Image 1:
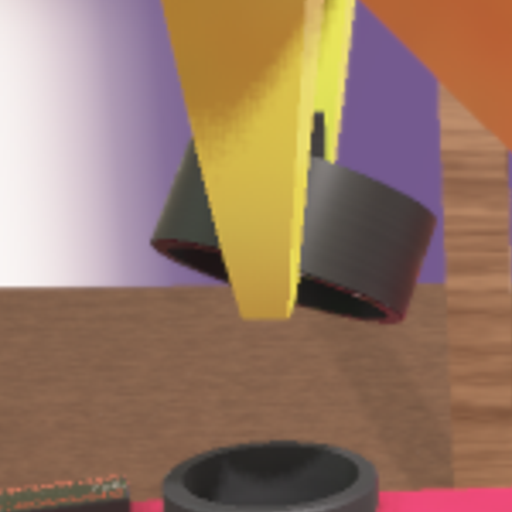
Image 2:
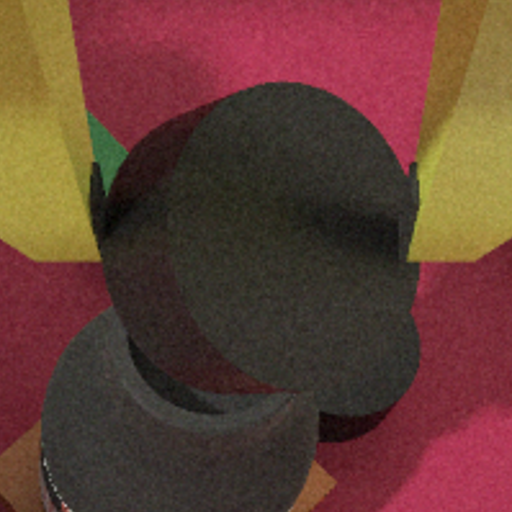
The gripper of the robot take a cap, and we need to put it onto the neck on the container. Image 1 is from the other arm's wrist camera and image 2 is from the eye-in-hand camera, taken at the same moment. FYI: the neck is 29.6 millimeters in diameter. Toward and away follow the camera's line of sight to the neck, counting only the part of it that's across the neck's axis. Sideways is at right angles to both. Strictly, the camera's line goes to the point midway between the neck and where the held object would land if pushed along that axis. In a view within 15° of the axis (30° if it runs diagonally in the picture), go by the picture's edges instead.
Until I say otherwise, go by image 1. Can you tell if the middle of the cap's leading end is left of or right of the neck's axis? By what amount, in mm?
right, 1.0 mm

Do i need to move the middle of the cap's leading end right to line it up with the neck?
no

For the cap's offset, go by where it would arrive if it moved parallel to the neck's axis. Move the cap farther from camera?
Yes

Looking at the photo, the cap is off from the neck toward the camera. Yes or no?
Yes

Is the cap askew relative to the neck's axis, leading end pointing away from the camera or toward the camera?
toward

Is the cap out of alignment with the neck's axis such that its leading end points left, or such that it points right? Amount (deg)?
left, 18°

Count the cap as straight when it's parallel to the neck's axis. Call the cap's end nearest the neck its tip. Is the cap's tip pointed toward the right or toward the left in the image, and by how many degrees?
Toward the left, 18°
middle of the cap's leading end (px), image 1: [279, 285]
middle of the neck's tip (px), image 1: [272, 474]
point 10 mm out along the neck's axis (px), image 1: [272, 412]
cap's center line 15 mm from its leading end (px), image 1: [314, 188]
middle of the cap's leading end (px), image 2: [227, 250]
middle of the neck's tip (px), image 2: [211, 335]
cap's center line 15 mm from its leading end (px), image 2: [299, 235]
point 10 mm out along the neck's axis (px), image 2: [221, 307]
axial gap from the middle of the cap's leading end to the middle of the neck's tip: 30.1 mm
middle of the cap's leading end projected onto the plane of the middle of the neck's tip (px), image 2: [197, 343]
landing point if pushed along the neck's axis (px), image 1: [280, 480]
